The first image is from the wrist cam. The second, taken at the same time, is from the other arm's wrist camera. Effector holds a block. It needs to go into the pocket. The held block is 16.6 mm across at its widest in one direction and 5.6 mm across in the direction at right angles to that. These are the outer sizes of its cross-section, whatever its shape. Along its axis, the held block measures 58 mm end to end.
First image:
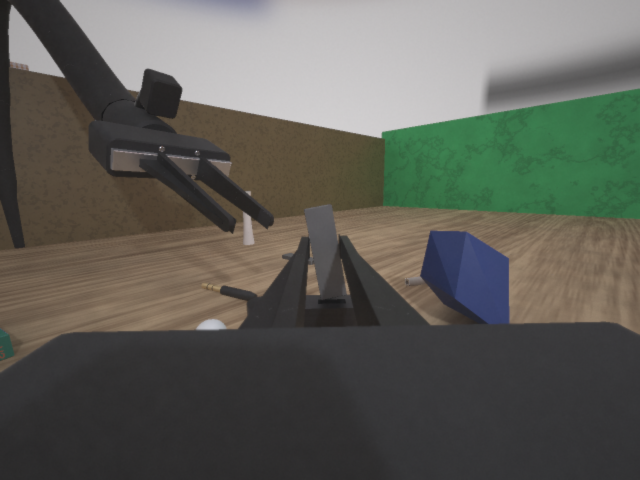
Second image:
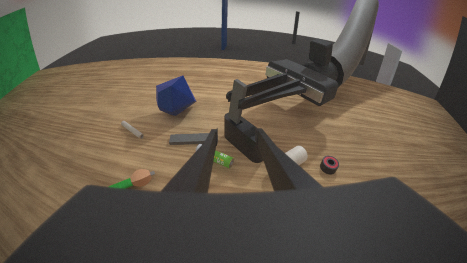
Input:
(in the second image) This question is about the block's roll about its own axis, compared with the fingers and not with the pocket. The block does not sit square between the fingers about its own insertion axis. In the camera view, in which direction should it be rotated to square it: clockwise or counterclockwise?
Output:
Clockwise
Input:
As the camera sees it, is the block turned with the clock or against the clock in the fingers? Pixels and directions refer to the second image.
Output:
against
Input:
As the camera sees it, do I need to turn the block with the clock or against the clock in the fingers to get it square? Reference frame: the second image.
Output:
with
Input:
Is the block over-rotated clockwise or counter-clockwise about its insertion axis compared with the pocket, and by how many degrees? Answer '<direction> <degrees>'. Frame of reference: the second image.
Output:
counter-clockwise 5
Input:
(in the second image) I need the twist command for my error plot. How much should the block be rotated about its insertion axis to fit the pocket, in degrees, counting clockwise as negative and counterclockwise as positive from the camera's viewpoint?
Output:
-5°
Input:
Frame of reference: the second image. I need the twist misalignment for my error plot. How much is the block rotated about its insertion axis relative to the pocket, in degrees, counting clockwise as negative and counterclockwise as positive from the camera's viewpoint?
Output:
5°
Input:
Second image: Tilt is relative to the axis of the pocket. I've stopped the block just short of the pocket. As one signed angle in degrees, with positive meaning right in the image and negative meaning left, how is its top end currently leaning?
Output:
6°
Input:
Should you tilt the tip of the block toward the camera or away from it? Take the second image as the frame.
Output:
toward
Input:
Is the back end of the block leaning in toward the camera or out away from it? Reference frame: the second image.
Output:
toward
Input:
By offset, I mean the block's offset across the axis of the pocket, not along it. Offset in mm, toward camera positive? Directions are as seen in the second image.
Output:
2 mm
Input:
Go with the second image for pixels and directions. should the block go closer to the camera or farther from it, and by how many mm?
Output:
farther from the camera, 2 mm
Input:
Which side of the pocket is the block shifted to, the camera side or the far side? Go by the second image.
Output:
The camera side, 2 mm.
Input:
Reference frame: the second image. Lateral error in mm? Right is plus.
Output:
-5 mm
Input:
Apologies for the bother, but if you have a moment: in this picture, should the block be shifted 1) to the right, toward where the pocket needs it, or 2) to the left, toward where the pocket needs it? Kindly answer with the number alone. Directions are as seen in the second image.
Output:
1
